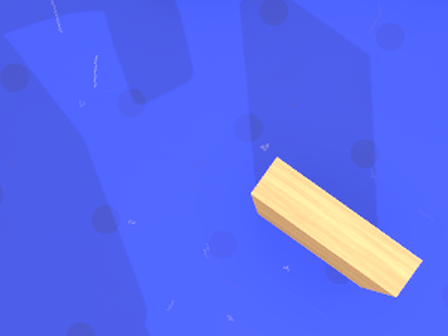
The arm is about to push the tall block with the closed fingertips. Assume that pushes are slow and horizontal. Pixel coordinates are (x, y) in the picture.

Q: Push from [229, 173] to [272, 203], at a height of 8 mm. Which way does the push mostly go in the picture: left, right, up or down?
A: right

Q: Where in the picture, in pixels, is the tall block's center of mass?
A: [326, 233]

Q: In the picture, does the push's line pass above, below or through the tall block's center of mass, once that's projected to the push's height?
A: Through it

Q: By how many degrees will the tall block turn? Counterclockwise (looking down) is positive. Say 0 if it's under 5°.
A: 0
